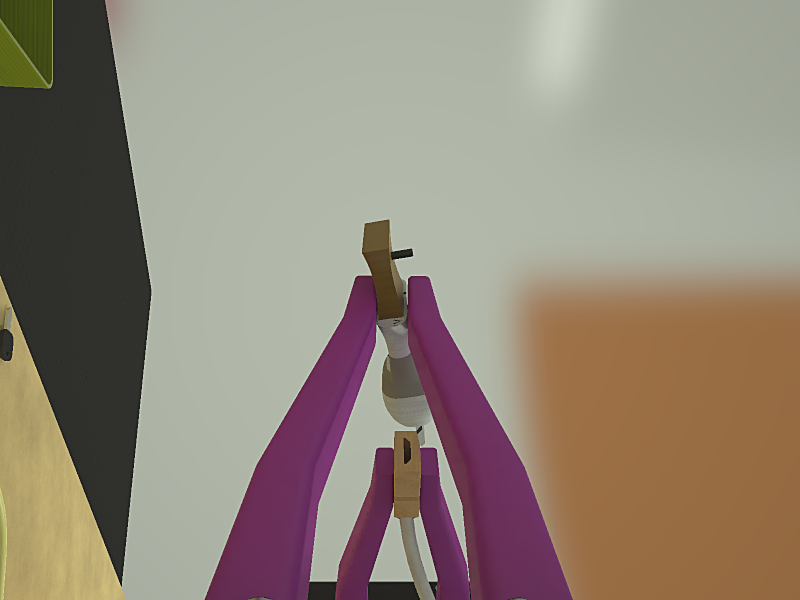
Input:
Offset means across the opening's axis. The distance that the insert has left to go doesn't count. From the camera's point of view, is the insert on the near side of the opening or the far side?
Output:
The far side.
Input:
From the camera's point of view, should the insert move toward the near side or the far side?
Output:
Toward the near side.
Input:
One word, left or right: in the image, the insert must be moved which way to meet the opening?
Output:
left
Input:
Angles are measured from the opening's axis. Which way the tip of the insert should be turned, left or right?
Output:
It should be turned to the left.
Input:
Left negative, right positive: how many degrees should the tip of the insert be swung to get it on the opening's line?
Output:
-11°
